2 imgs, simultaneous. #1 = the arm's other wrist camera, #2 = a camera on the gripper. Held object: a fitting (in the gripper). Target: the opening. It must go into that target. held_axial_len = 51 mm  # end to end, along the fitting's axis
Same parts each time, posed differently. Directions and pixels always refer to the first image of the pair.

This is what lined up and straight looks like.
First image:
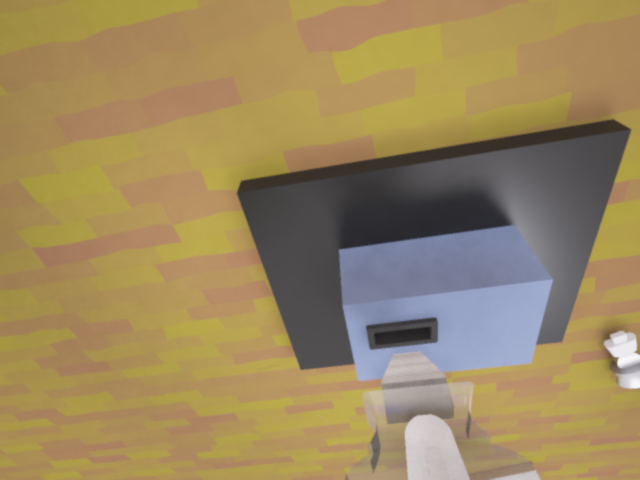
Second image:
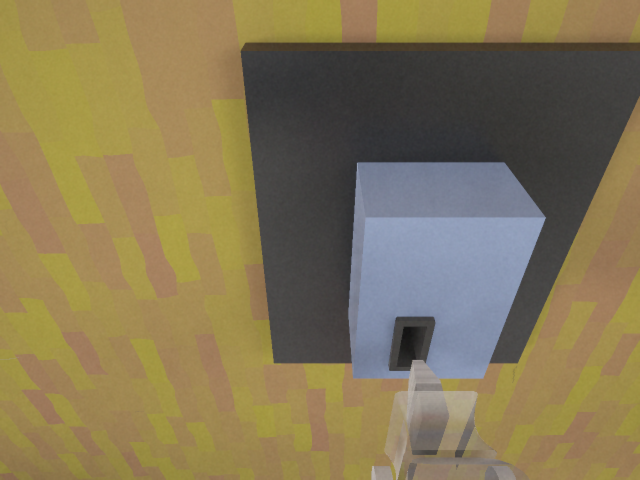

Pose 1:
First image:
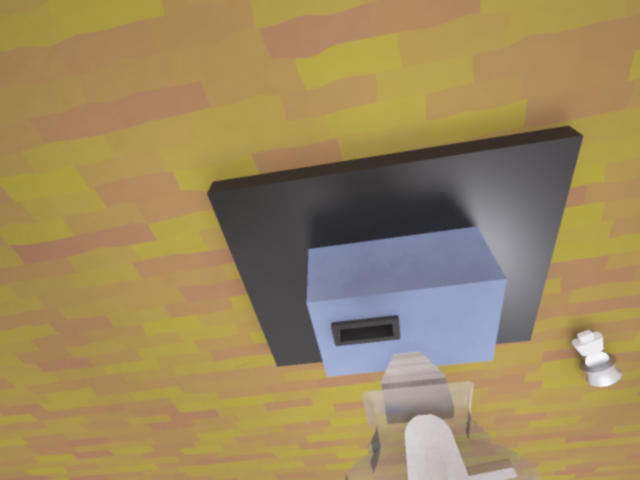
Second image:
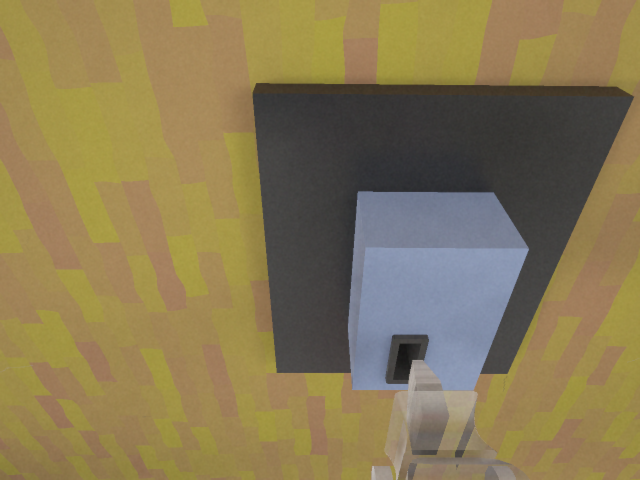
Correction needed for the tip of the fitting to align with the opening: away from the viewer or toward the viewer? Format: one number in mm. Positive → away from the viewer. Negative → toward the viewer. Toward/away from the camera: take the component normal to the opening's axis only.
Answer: 0
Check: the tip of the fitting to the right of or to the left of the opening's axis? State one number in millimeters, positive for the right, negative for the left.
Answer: 12
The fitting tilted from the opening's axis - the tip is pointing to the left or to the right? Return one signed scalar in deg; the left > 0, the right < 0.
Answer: 0.0
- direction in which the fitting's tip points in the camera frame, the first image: [0.00, -0.61, 0.80]

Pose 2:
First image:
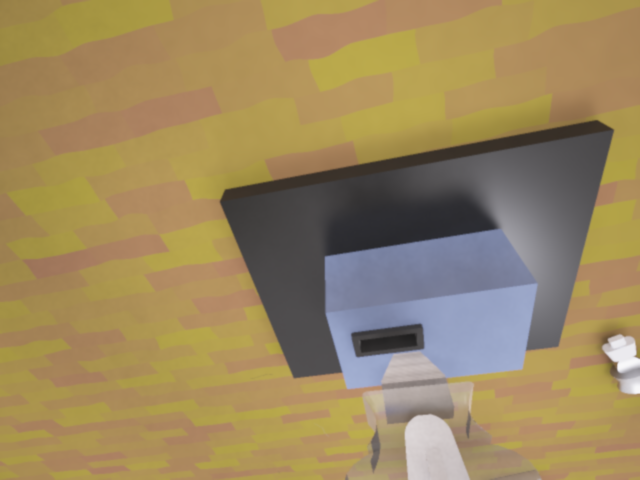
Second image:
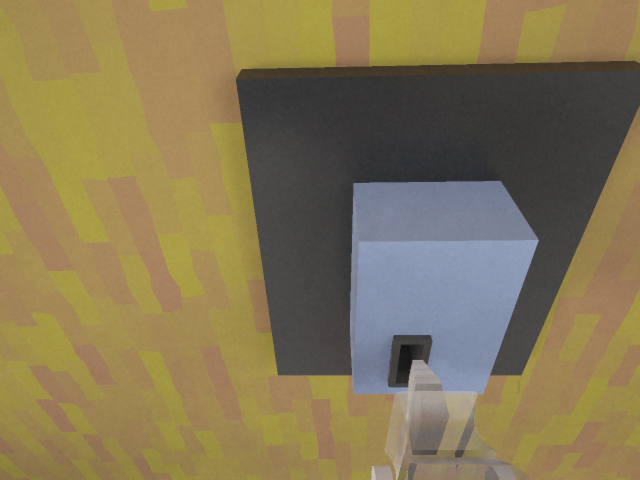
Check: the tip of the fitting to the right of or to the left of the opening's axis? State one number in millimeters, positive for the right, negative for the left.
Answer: 5
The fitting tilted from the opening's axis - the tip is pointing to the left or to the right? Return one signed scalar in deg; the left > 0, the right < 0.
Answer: 0.0
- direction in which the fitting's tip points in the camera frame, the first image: [0.00, -0.61, 0.80]
